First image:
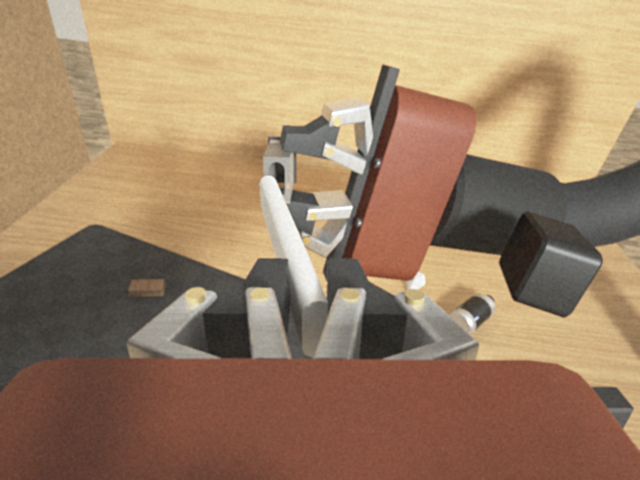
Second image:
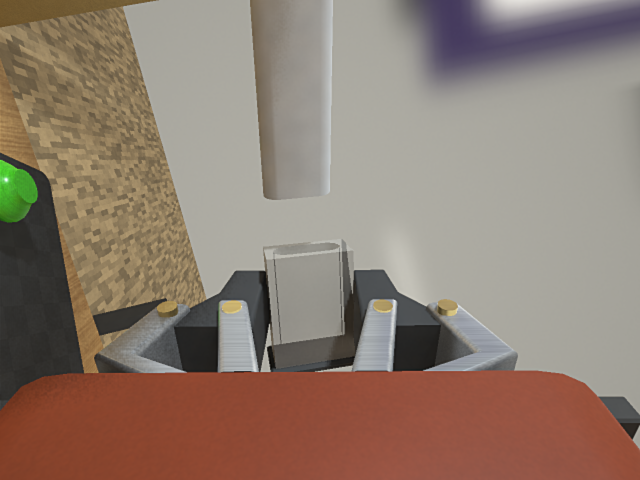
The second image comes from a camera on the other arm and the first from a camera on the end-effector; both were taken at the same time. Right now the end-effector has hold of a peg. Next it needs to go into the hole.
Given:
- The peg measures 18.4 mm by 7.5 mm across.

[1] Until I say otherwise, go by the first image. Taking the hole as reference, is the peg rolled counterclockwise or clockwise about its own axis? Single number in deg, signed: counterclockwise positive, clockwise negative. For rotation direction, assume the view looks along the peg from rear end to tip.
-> 2
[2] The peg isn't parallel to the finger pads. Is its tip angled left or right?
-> Left
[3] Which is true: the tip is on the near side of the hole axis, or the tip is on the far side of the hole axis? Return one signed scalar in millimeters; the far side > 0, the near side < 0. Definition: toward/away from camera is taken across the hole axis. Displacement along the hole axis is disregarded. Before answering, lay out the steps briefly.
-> The first image: tip at (268,195), hole at (276,180)
The second image: tip at (296,192), hole at (306,248)
Let g be the gap along the axis, d the offset away from the first image's camera, and s the offset to the right in the first image
s ≈ -1.8 mm
In the first image it looks 7.3 mm out along the axis: 0.35 g + 0.94 d + 0.01 s = 7.3
In the second image it looks 15.5 mm out along the axis: 0.96 g + 0.04 d - 0.28 s = 15.5
Solving: g = 15.5 mm, d = 2.0 mm
Final answer: 2.0
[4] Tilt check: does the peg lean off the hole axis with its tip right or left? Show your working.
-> Tip at (268,195)
50 mm back along its center line: (287,247)
If it were straight, that would be at (252,248)
The difference has a component of 33.2 px right
At about 2.89 px/mm, that's 33.2 / 2.89 = 11.5 mm
Its rear end leans asin(11.5 / 50) = 13° that way, so its tip points left
Final answer: Left
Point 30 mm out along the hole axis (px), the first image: (270,204)
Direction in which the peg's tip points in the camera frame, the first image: [-0.24, -0.46, 0.85]
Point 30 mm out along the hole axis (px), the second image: (300,138)
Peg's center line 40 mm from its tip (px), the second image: (292,28)
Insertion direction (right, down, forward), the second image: [0.05, 0.96, 0.27]
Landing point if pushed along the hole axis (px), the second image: (300,246)
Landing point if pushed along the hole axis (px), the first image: (272,183)
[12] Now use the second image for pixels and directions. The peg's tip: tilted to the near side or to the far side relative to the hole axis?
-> Far side
